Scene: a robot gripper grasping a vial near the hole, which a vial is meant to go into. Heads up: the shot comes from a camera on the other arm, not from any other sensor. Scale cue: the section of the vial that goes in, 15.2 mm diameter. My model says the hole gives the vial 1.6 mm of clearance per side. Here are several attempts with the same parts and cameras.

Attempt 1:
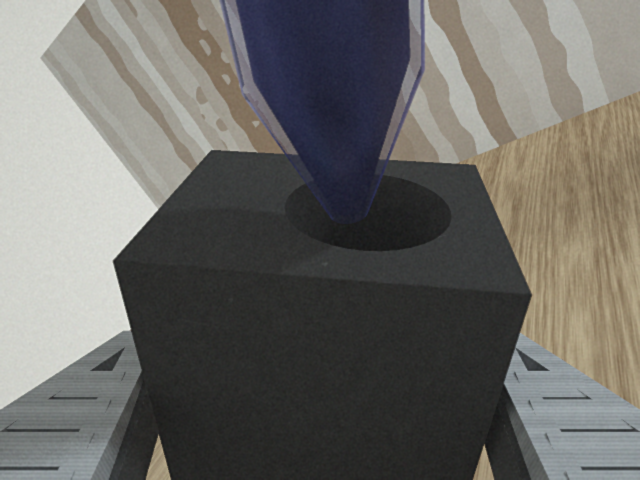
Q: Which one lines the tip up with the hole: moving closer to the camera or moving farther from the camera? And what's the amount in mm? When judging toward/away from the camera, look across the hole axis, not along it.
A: 5.4 mm farther
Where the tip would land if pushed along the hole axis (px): (347,229)

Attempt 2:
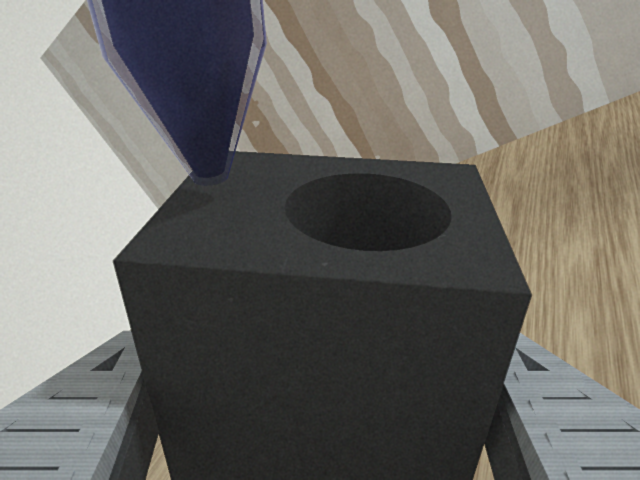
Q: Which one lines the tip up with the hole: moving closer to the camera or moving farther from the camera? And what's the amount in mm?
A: 2.6 mm closer
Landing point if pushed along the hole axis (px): (213,198)

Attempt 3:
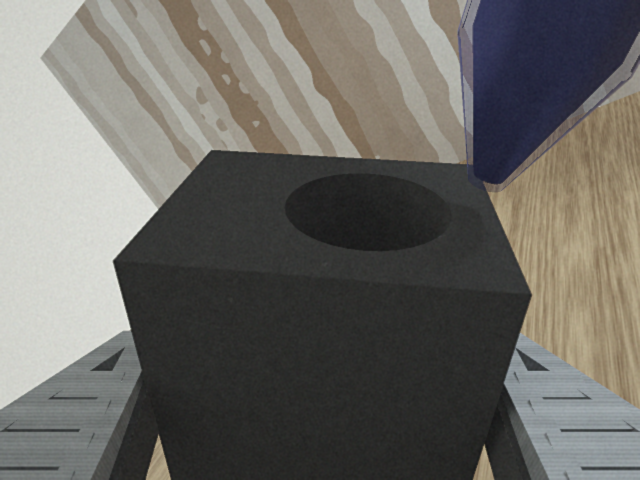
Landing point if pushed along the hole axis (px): (479,211)

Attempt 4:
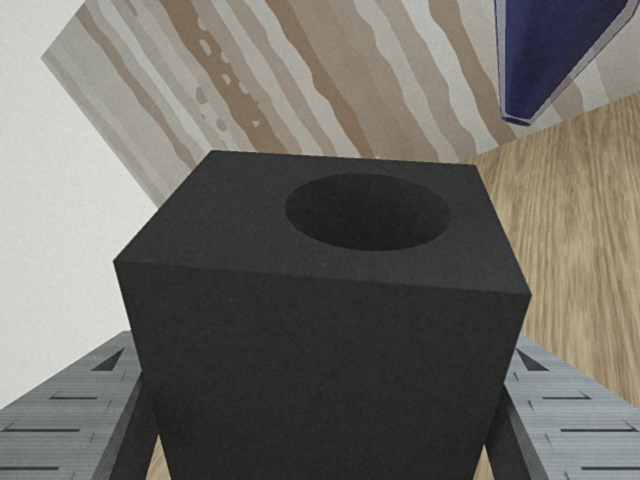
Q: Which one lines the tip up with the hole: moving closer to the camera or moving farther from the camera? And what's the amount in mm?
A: 17.6 mm closer
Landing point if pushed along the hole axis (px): (505,165)

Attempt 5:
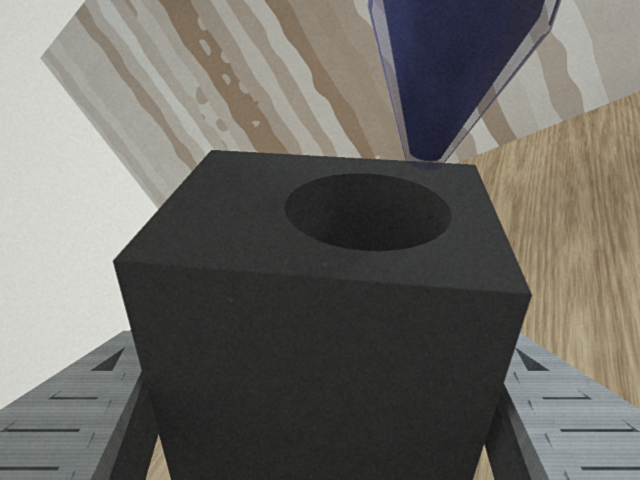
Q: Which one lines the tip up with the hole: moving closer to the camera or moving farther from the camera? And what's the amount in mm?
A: 0.7 mm farther
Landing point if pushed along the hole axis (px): (416,214)

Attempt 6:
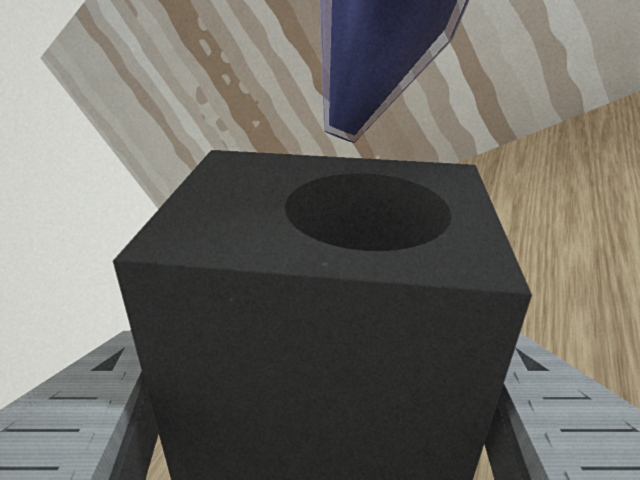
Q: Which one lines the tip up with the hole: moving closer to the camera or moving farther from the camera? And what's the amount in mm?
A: 5.3 mm closer
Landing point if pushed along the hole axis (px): (337,184)

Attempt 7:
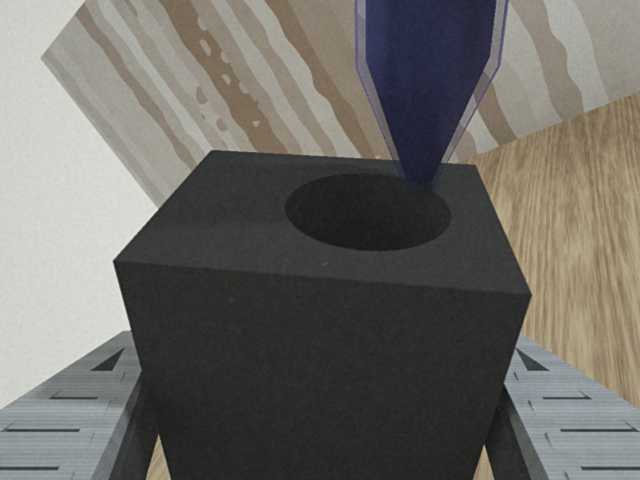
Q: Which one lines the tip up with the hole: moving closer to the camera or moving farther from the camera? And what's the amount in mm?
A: 6.4 mm closer
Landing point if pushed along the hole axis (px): (418,187)

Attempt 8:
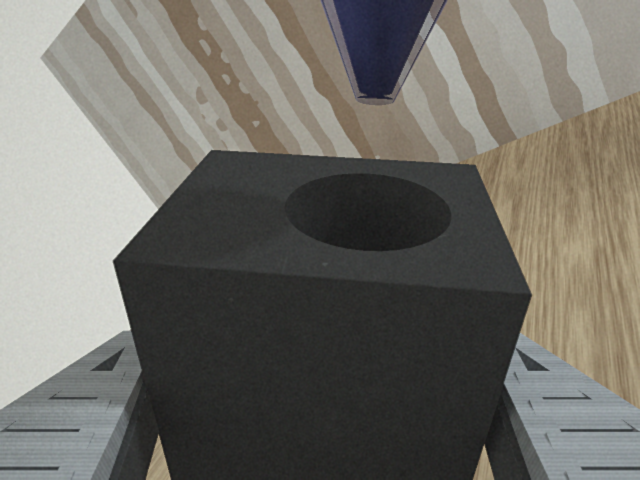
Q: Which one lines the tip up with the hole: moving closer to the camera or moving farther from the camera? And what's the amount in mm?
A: 0.0 mm
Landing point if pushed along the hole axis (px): (367,206)
